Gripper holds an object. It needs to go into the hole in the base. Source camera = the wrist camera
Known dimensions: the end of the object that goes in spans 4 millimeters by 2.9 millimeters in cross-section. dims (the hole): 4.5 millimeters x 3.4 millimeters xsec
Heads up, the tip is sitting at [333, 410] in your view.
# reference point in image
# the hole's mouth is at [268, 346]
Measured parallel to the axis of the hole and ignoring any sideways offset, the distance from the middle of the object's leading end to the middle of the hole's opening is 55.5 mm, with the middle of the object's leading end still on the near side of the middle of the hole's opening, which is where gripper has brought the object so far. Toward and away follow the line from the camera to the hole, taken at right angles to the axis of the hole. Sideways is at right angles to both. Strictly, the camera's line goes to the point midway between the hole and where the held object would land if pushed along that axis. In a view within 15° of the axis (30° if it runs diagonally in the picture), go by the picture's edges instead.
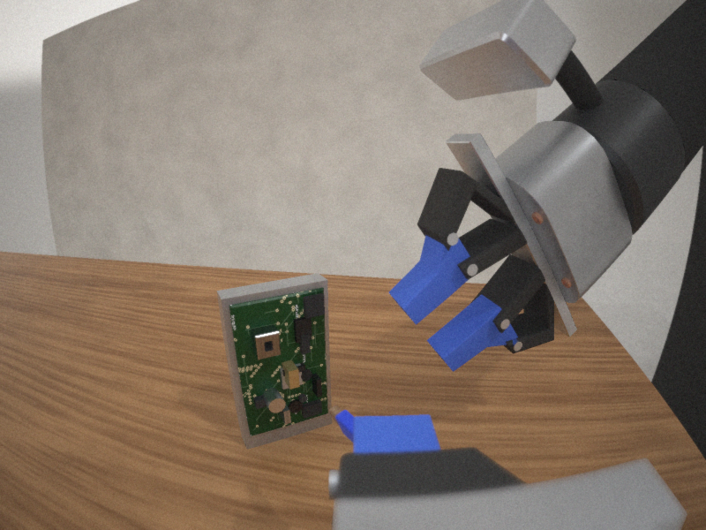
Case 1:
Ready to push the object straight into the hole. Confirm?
Not yet. Swing the object's back end 5 deg to the left and 2 deg further from the camera, pivoting on its tip. Turn it 18 deg clockwise, as seen from its back end. Shift the object 4 mm to the left and 5 mm further from the camera. Then guide it straight in.
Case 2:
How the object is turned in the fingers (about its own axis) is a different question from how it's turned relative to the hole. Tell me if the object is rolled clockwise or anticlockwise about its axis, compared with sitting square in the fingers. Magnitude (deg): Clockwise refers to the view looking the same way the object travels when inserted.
Unclear from this view: somewhere between 6 deg anticlockwise and 34 deg anticlockwise. A closer look or another angle would help.
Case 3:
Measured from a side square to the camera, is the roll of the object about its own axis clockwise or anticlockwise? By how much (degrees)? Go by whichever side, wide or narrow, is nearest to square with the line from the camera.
Hard to tell from this view: somewhere between 18 deg clockwise and 10 deg anticlockwise. I'd look again from closer, or from another side.
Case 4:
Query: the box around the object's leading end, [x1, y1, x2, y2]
[328, 405, 337, 416]
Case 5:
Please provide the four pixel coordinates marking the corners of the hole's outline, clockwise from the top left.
[264, 342], [272, 340], [273, 350], [265, 351]
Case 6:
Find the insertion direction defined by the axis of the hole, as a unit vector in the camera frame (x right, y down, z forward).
[-0.48, -0.27, 0.83]
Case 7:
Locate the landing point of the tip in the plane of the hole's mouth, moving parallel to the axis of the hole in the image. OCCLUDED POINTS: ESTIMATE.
[271, 330]
